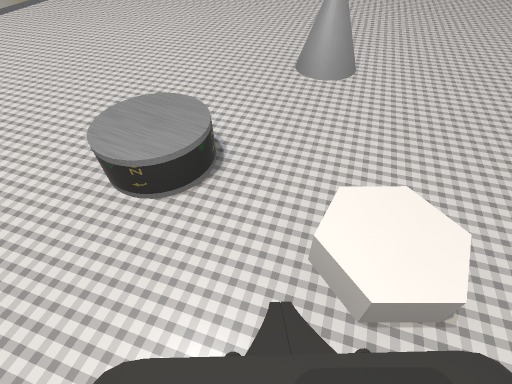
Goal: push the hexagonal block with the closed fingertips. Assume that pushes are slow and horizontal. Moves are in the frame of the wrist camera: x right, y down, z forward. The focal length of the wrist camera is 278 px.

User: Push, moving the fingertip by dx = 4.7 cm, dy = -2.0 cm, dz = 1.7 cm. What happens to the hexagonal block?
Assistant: It slides along with almost no turn.
